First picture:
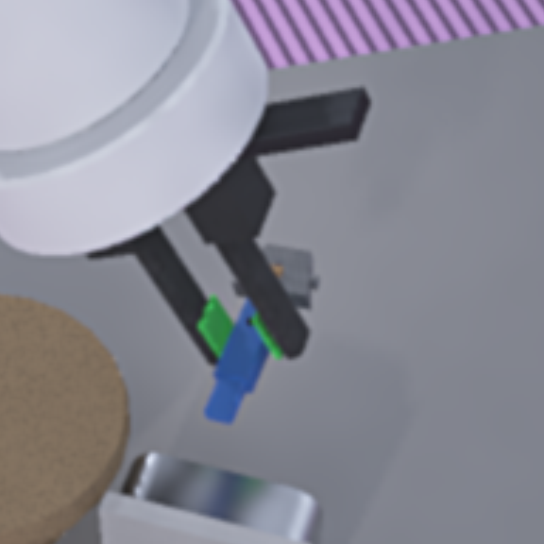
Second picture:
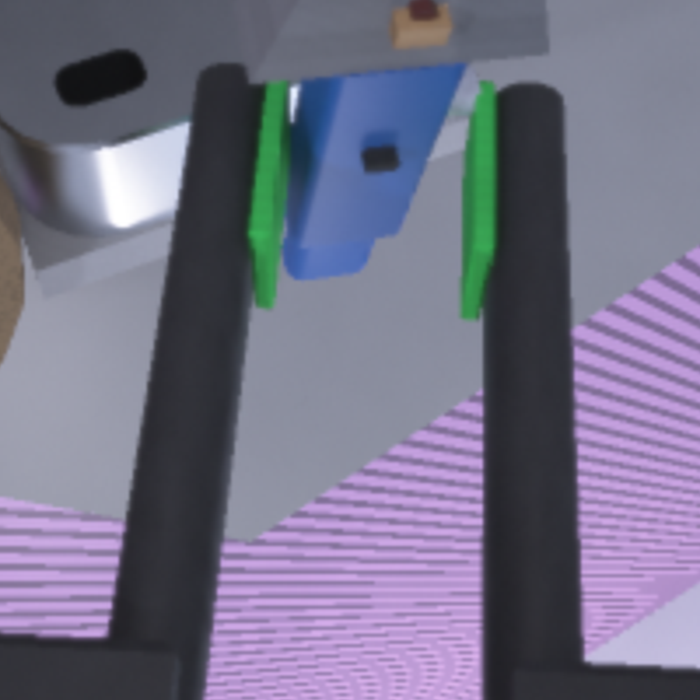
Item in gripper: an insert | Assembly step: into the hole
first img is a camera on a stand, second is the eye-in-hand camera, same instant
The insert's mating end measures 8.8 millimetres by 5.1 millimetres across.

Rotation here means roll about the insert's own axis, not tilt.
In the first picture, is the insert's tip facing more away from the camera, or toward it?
toward
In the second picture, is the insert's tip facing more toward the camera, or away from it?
away
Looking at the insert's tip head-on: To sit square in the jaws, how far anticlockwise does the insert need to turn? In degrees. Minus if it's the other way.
+16
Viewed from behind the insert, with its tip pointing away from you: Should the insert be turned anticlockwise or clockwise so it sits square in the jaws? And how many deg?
clockwise, 16°
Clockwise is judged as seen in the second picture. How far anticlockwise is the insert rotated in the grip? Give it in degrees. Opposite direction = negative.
+16
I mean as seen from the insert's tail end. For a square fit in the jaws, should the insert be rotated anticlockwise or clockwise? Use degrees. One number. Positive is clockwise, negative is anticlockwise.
+16
